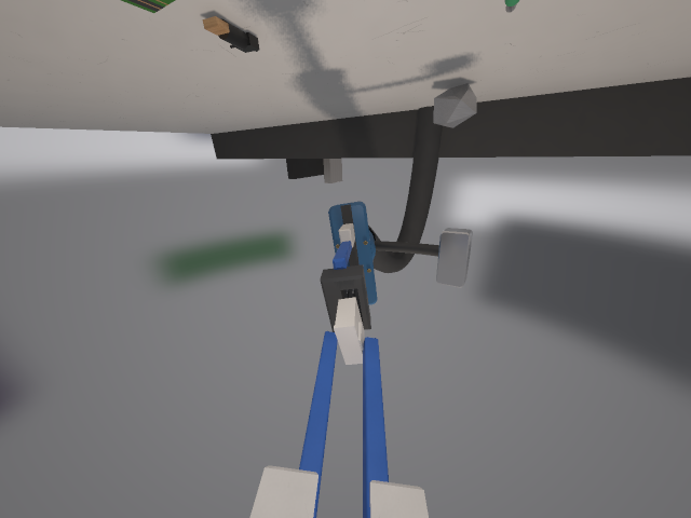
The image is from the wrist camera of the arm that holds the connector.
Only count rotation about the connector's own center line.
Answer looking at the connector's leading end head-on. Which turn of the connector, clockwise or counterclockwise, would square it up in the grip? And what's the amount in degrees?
20° counterclockwise

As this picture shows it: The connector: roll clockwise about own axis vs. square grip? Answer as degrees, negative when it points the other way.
-20

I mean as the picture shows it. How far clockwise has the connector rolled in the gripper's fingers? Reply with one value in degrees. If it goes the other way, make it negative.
-20

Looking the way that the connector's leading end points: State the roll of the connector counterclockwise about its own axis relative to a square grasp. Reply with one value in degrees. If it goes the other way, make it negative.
20
